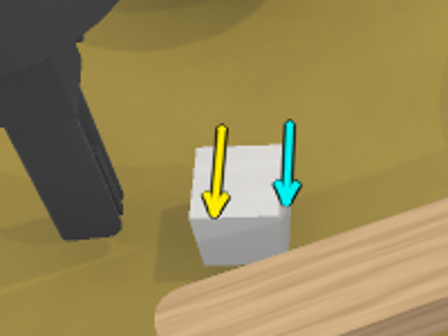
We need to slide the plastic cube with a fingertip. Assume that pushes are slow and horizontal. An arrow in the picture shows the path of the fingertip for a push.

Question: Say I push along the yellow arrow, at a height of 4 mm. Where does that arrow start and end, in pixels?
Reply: From (222, 128) to (214, 213)

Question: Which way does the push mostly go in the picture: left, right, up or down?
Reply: down

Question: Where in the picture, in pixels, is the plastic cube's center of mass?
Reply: (242, 205)

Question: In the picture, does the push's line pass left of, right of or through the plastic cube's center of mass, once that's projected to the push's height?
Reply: Left of it

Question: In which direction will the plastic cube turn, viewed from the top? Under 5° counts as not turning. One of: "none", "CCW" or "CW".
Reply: CCW
